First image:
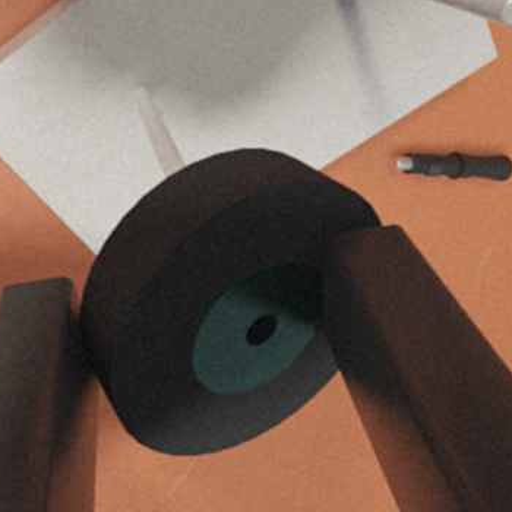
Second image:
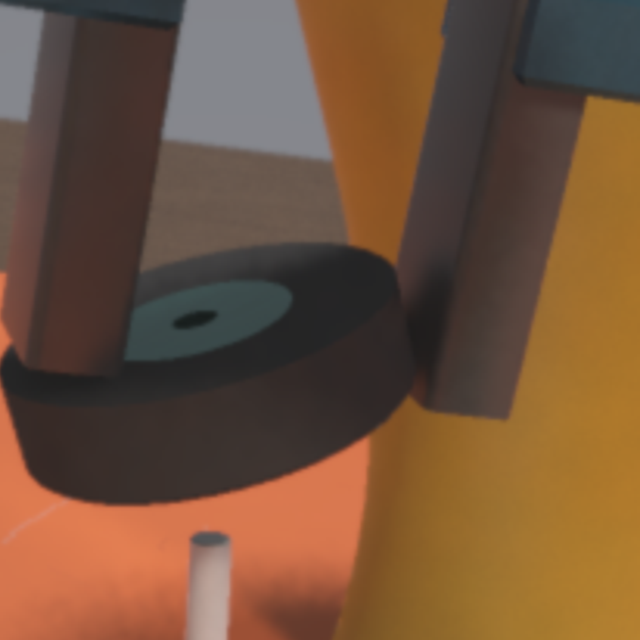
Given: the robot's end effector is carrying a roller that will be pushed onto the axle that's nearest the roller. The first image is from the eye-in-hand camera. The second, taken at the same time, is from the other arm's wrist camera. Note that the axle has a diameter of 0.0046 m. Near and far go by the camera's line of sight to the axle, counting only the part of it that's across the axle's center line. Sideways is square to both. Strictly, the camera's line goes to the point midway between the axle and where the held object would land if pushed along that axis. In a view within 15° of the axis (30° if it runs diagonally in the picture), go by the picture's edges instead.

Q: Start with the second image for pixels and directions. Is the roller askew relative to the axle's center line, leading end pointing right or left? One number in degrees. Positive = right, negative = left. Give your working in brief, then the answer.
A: Leading end at [219, 417]
10 mm back along its center line: [197, 329]
If it were straight, that would be at [224, 325]
The difference has a component of 26.7 px left
At about 9.65 px/mm, that's 26.7 / 9.65 = 2.8 mm
Its tail end leans asin(2.8 / 10) = 16° that way, so its leading end points right
=> +16
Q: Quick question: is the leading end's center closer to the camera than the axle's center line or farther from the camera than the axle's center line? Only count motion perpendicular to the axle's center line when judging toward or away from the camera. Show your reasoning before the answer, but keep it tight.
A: The second image: leading end at [219, 417], axle at [211, 537]
The first image: leading end at [214, 281], axle at [196, 218]
Let g be the gap along the axis, d the offset away from the second image's camera, and s the offset to the right in the second image
s ≈ 0.3 mm
In the second image it looks 12.6 mm out along the axis: 0.93 g + 0.36 d = 12.6
In the first image it looks 9.4 mm out along the axis: 0.61 g + 0.71 d - 0.36 s = 9.4
Solving: g = 12.5 mm, d = 2.6 mm
=> Farther
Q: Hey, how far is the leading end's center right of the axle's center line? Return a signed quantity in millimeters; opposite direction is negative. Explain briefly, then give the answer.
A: Leading end at [219, 417], axle at [211, 537]
Gap along the axis ≈ 12.5 mm
Pushed straight on, it lands at [214, 528]
Its miss has a component of 2.8 px right
Scale that way ≈ 9.3 px/mm
Offset = 2.8 / 9.3 = 0.3 mm
=> +0.3
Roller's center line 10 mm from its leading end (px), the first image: [256, 324]
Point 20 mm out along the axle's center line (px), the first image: [235, 302]
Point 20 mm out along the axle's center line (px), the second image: [220, 356]
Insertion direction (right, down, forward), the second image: [-0.05, 0.90, 0.42]
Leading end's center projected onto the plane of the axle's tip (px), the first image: [193, 232]
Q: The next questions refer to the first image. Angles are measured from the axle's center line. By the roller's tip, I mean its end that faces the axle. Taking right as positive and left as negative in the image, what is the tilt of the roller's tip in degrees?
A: -16°
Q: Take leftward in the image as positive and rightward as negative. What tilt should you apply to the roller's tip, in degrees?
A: -16°
